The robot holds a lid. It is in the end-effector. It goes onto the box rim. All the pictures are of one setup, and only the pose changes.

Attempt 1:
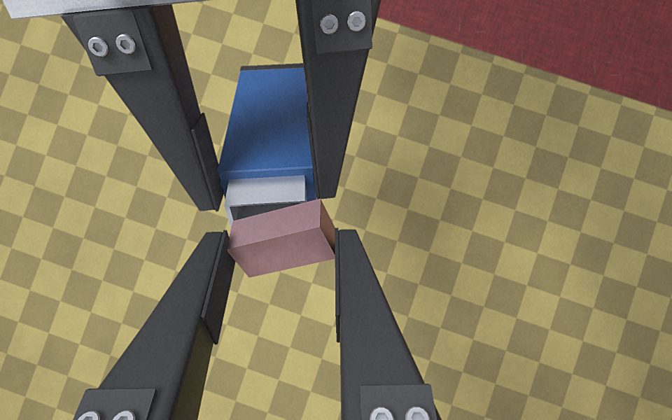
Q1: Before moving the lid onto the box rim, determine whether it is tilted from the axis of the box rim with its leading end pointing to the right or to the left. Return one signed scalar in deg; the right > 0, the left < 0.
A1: 3
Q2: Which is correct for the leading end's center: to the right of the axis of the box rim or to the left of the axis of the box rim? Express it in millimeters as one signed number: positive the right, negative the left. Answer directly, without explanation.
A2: 7.1
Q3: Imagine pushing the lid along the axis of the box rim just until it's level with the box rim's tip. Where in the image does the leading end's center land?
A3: [285, 213]

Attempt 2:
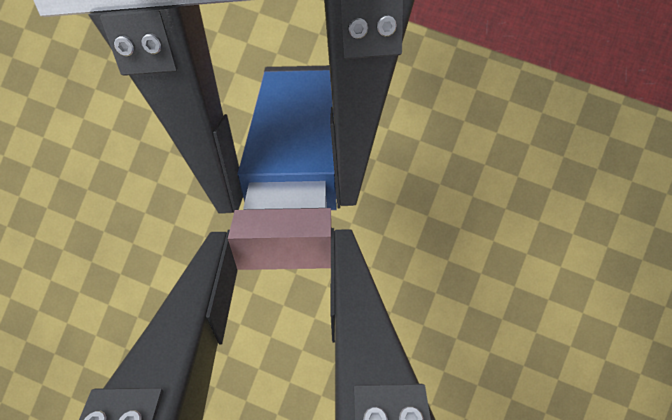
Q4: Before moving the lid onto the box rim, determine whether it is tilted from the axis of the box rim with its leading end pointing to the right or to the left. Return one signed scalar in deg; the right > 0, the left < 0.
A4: 0
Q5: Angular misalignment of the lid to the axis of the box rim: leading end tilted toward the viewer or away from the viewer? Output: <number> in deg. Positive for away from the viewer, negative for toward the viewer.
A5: 0
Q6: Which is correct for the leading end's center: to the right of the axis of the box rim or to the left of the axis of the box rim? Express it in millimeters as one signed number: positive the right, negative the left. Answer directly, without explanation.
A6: 0.0
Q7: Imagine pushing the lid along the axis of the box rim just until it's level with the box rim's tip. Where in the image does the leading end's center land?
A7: [285, 220]

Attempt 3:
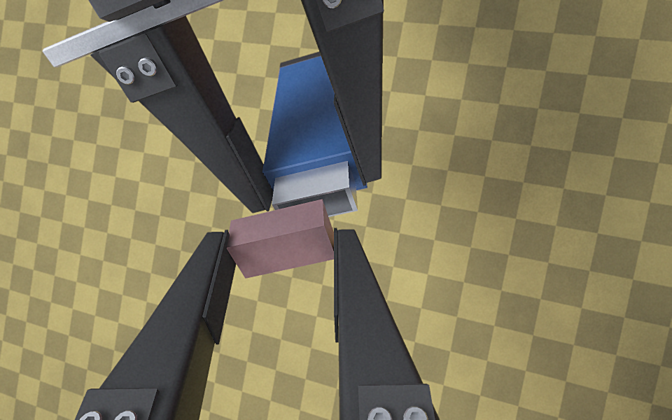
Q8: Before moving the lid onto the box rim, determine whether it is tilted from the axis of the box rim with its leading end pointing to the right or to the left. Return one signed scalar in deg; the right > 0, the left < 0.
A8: -3
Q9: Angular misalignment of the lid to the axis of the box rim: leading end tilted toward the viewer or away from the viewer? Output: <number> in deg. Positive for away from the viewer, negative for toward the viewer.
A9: 5
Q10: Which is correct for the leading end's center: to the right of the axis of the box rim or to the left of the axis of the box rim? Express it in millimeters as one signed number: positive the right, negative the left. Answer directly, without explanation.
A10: -11.4
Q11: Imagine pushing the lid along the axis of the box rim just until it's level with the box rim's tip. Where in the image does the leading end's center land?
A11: [284, 214]

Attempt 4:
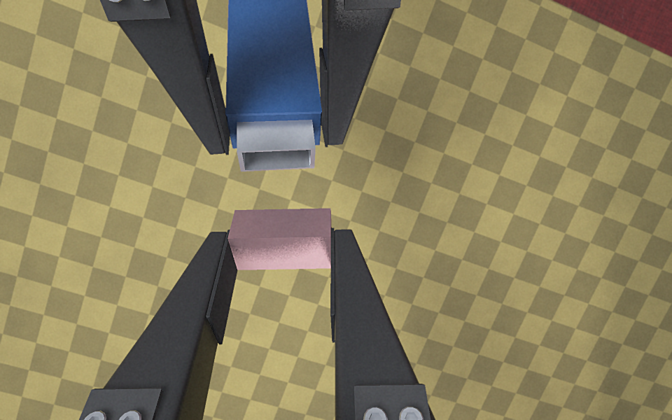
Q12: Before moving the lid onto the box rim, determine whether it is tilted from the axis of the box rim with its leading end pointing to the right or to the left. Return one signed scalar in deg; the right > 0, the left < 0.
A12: 7
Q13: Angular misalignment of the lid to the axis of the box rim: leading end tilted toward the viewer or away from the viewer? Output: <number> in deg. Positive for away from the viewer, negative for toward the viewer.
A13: 15
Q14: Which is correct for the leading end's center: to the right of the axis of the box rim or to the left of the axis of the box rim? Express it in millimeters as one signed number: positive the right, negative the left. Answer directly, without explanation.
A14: 1.6
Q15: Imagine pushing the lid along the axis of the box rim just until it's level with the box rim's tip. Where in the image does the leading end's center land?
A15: [281, 165]
